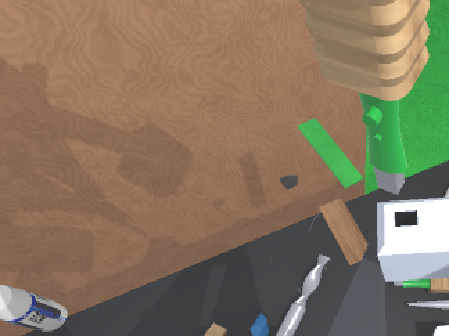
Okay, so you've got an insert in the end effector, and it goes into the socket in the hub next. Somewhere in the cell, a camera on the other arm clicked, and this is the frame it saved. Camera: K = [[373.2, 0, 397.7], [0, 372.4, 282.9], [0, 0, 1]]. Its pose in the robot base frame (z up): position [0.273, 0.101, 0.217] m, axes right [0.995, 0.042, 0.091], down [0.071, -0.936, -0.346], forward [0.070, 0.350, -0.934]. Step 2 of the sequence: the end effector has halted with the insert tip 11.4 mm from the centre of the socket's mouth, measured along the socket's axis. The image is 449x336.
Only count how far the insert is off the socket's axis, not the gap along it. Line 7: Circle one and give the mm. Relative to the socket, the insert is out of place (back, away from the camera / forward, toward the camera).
Back, away from the camera, 3.2 mm

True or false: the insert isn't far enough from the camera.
False

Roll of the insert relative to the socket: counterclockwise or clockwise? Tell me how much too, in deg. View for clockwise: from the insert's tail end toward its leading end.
28 degrees clockwise

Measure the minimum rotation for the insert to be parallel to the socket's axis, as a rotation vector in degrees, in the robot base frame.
[-1, -1, 0]

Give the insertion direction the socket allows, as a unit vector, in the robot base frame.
[0.17, 0.00, -0.99]

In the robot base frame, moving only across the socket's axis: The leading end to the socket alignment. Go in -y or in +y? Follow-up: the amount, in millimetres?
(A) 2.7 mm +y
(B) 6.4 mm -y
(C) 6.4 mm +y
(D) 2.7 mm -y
D

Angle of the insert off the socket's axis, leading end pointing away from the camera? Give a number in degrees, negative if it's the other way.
2

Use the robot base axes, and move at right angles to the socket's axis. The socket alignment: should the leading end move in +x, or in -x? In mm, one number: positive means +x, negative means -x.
3.1

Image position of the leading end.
(391, 185)

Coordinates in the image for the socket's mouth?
(406, 218)

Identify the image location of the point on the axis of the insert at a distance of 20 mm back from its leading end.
(383, 126)

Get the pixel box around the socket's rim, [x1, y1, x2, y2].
[394, 210, 417, 226]

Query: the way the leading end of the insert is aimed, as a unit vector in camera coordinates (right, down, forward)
[0.06, 0.33, 0.94]

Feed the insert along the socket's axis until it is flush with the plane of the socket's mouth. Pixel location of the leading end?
(395, 209)

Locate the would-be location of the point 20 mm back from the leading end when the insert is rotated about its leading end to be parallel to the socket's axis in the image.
(381, 124)
